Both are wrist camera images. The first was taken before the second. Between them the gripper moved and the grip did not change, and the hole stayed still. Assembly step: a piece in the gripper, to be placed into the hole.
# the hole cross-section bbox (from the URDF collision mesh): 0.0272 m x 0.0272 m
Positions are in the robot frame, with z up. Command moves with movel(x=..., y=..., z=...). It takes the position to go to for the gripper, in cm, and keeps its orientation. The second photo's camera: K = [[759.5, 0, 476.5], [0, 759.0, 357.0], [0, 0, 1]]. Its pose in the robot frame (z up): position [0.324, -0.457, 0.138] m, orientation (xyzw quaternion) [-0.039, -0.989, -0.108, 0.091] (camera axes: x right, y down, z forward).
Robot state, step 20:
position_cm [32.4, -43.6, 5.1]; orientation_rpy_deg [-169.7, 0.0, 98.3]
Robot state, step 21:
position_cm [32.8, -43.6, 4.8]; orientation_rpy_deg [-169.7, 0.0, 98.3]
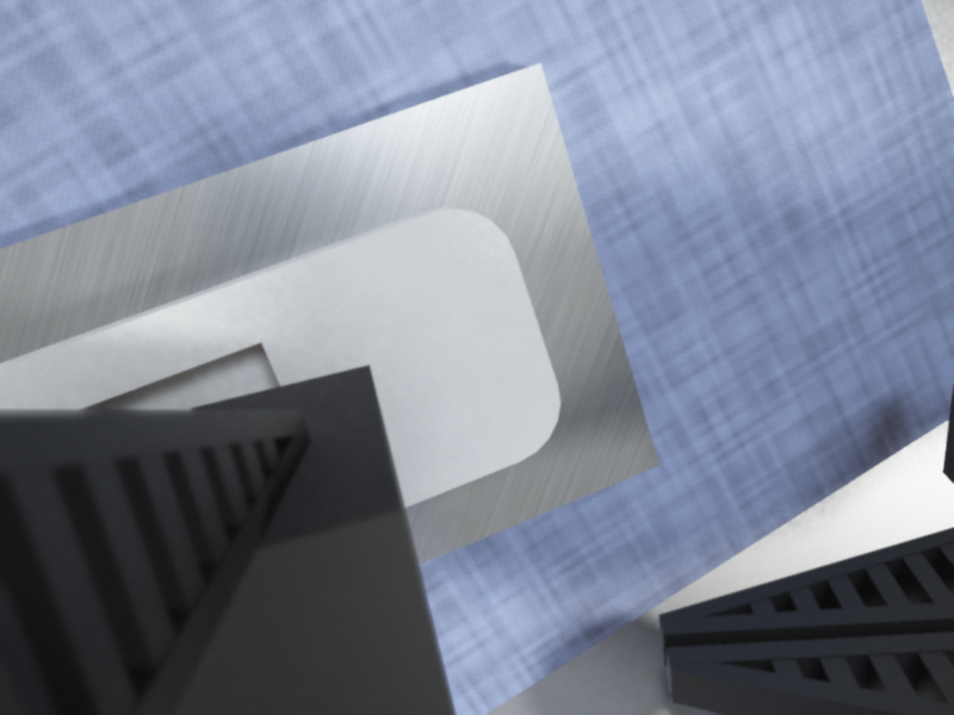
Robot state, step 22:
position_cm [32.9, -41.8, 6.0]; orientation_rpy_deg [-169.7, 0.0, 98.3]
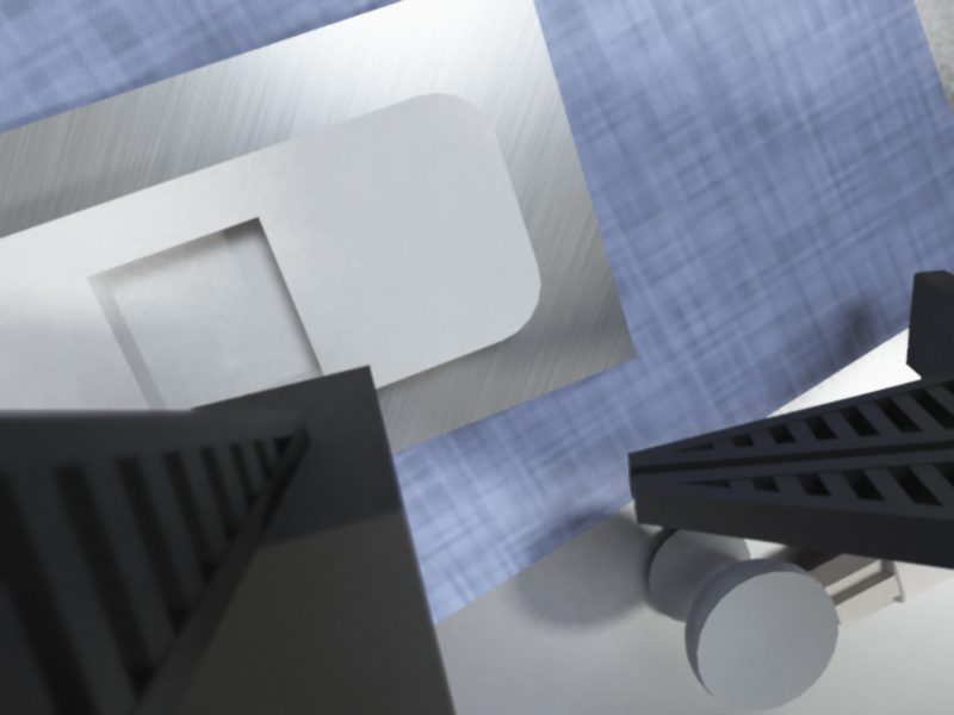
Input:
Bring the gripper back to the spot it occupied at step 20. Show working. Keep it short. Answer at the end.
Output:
Now at [32.9, -41.8, 6.0]
Move by [-0.5, -1.8, -0.9]
x: 32.9 - 0.5 = 32.4
y: -41.8 - 1.8 = -43.6
z: 6.0 - 0.9 = 5.1
Final answer: movel(x=32.4, y=-43.6, z=5.1)
